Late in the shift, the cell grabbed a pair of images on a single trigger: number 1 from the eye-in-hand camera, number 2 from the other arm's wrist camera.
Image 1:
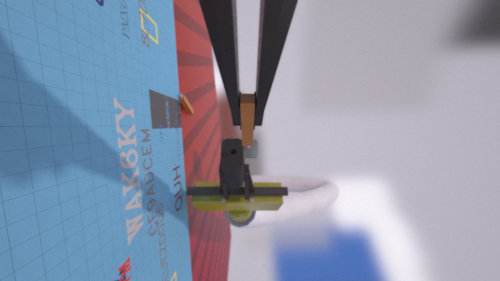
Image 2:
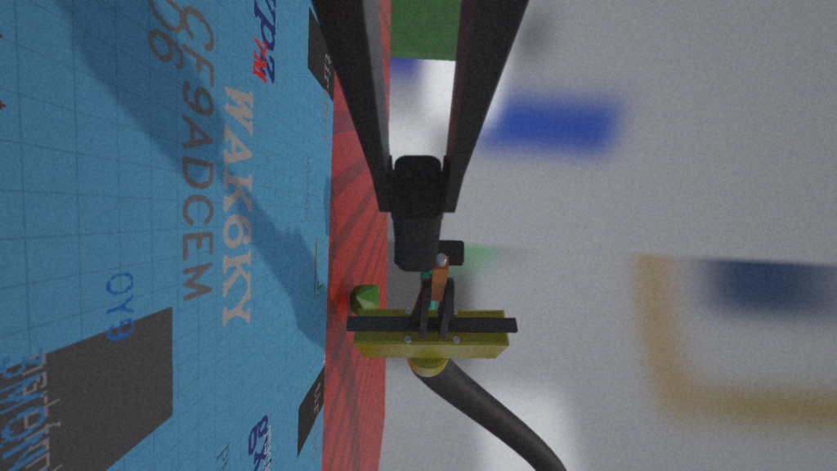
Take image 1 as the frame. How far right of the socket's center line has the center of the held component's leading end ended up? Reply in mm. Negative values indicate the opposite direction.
11

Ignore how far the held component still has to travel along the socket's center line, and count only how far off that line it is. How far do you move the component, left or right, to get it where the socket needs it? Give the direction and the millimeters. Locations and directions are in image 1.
11 mm left
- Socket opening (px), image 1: [233, 151]
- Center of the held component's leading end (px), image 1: [247, 145]
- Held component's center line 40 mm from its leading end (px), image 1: [247, 106]
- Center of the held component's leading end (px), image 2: [441, 257]
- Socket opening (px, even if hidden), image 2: [418, 247]
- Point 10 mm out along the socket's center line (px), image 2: [418, 258]
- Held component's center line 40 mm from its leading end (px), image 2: [436, 291]
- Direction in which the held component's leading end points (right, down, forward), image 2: [0.01, -0.55, -0.83]
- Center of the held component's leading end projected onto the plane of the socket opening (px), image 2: [443, 248]
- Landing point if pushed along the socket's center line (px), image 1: [247, 151]
